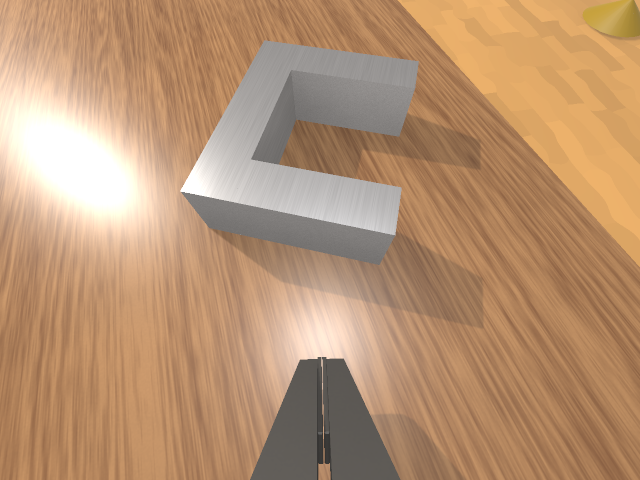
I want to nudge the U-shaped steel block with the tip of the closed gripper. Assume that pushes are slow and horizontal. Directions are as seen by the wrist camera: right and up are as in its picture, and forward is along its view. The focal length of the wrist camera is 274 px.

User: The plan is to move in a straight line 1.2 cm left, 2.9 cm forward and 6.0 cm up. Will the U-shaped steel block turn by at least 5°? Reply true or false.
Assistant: false

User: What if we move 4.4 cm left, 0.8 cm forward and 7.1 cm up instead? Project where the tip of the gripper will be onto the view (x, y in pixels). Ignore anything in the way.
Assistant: [193, 149]

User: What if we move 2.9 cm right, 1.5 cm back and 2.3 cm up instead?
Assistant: [436, 306]

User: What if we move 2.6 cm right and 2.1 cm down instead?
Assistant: [406, 435]
